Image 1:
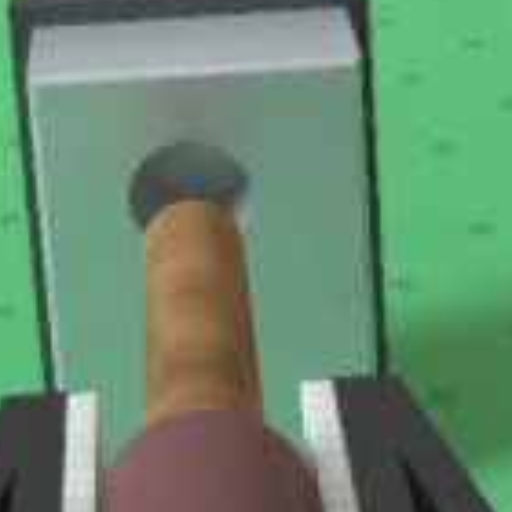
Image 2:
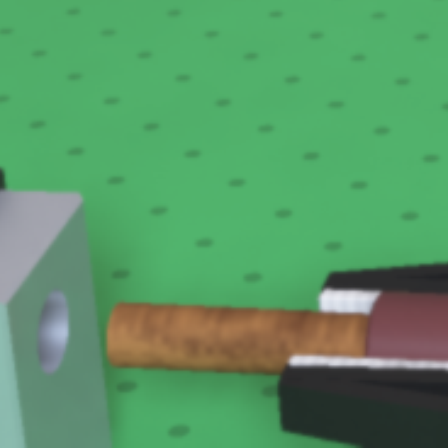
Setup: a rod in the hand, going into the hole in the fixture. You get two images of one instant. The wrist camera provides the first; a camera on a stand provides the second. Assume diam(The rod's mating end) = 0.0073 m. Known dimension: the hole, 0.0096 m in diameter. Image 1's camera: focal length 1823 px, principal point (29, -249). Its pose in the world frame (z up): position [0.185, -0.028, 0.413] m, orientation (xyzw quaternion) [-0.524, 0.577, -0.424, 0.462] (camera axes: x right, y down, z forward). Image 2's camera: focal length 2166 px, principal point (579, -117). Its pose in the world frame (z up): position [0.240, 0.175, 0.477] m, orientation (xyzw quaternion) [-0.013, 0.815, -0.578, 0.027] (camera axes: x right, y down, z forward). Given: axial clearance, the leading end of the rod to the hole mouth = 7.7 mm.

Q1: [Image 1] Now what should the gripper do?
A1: It's lined up and straight, so push it straight in.
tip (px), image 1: (193, 246)
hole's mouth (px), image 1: (190, 198)
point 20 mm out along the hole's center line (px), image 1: (200, 335)
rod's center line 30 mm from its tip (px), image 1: (209, 500)
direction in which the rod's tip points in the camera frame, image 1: [0.06, -0.22, 0.97]
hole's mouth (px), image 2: (53, 331)
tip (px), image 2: (117, 334)
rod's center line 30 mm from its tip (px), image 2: (375, 346)
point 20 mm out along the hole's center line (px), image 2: (222, 339)
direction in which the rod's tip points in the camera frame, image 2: [-0.99, -0.02, 0.14]
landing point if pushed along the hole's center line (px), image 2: (53, 331)
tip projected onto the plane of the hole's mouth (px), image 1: (190, 198)
